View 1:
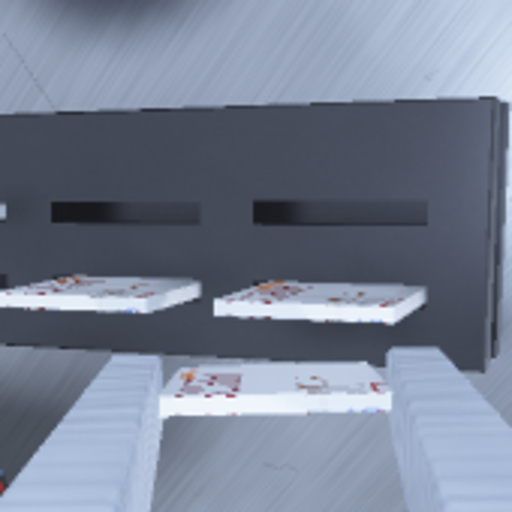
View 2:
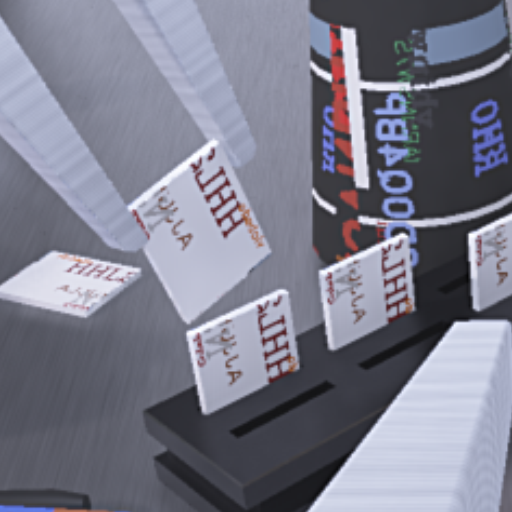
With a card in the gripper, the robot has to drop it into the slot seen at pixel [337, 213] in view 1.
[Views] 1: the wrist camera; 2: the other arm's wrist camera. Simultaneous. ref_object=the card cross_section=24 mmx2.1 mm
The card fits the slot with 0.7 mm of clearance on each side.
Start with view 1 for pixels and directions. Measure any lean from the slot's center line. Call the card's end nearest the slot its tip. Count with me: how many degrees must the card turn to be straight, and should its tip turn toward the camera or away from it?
18 degrees, toward the camera.
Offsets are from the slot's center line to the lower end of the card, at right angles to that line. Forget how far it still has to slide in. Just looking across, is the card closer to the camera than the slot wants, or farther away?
farther away
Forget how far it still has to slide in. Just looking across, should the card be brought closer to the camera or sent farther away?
closer
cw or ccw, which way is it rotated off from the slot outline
ccw
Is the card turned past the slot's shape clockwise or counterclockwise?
counterclockwise
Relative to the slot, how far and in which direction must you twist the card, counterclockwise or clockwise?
Twist it 2° clockwise.
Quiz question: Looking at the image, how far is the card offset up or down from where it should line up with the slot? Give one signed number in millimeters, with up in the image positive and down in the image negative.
-17.1 mm
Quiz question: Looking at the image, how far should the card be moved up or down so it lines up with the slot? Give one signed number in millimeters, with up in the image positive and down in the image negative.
+17.1 mm
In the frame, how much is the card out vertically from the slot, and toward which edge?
17.1 mm, toward the bottom edge
